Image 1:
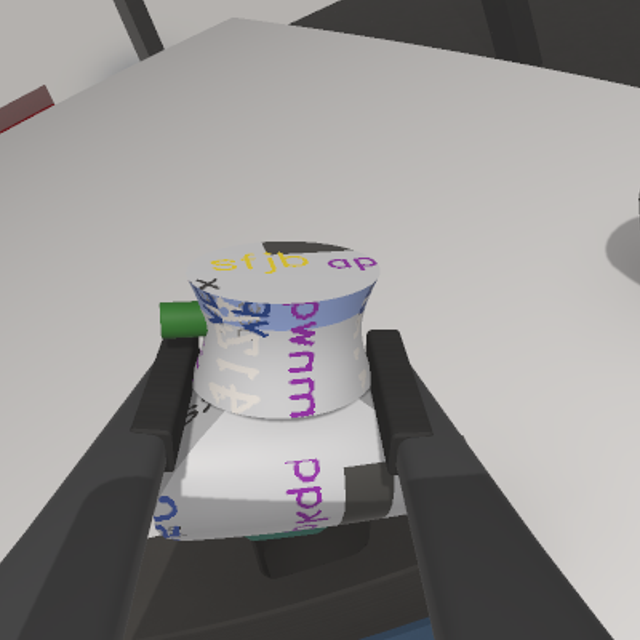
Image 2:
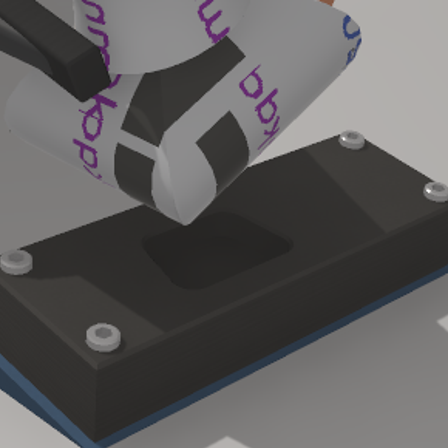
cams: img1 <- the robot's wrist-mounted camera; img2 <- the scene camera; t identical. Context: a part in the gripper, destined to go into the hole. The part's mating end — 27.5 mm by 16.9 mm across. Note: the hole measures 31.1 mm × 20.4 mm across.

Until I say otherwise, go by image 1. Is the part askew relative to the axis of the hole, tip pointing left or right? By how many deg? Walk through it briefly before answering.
Tip at [280, 518]
50 mm back along its center line: [283, 329]
If it were straight, that would be at [186, 343]
The difference has a component of 91.7 px right
At about 5.13 px/mm, that's 91.7 / 5.13 = 17.9 mm
Its tail end leans asin(17.9 / 50) = 21° that way, so its tip points left
=> Left, 21 degrees
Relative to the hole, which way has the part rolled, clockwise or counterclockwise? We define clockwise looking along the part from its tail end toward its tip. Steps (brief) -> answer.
Across its tip, its midline runs from [236, 523] to [324, 513]
Matched to the hole, that would run from [236, 519] to [325, 517]
So it's rolled about 7° counterclockwise
=> Counterclockwise
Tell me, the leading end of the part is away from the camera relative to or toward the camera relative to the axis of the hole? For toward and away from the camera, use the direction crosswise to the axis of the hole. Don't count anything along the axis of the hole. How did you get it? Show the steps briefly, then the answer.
Image 1: tip at [280, 518], hole at [311, 536]
Image 2: tip at [209, 167], hole at [214, 244]
Let g be the gap along the axis, d the offset away from image 1's camera, and s the offset to the right in image 1
s ≈ -4.4 mm
In image 1 it looks 7.0 mm out along the axis: 0.74 g + 0.67 d + 0.01 s = 7.0
In image 2 it looks 16.0 mm out along the axis: 0.83 g - 0.28 d - 0.48 s = 16.0
Solving: g = 14.8 mm, d = -5.8 mm
=> Toward
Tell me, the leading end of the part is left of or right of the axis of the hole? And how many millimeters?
Left, 4.4 mm
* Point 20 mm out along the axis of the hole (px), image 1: [281, 481]
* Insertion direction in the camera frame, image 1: [0.36, 0.91, 0.21]
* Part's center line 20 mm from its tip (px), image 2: [187, 93]
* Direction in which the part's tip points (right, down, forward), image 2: [0.15, 0.57, 0.81]
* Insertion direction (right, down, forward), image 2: [-0.14, 0.75, 0.64]
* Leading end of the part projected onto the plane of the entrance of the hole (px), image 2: [203, 225]
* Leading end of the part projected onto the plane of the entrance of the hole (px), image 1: [303, 558]
